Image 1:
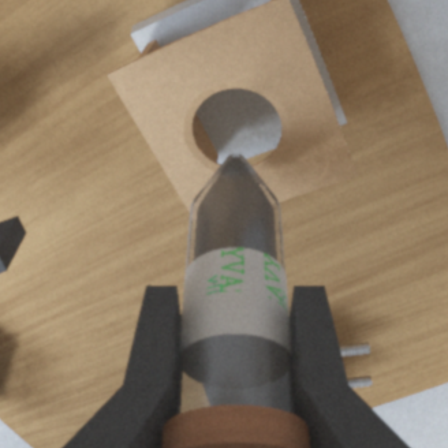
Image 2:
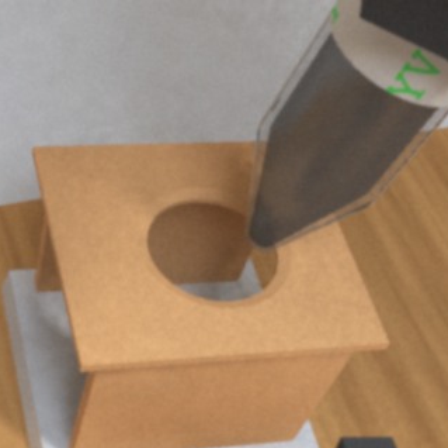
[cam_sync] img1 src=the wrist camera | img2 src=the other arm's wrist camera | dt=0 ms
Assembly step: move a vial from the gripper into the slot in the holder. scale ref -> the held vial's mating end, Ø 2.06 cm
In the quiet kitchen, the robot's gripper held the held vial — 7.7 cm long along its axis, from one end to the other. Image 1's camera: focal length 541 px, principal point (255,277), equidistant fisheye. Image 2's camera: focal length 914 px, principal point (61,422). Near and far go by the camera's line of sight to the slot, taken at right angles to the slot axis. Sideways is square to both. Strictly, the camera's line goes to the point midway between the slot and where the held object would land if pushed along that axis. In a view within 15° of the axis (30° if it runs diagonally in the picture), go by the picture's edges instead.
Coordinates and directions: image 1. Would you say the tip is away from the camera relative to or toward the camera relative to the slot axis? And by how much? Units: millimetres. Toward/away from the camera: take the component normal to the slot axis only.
away, 6.6 mm
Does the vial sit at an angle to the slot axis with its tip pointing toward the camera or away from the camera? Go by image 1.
toward
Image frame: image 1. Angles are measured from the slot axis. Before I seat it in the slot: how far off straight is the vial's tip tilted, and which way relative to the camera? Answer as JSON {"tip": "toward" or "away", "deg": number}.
{"tip": "toward", "deg": 10}
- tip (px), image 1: (235,161)
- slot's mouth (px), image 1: (236,131)
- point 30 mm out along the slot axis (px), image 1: (230,195)
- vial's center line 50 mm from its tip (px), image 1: (235,331)
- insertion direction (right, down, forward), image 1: [0.01, -0.66, 0.75]
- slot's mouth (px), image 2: (214,245)
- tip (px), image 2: (259,240)
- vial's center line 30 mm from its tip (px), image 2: (364,97)
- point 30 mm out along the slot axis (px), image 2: (271,98)
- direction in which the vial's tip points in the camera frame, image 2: [-0.31, 0.49, 0.82]
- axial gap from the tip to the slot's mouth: 3.8 mm
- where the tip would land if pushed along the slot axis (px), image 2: (252,255)
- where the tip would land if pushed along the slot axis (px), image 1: (236,154)
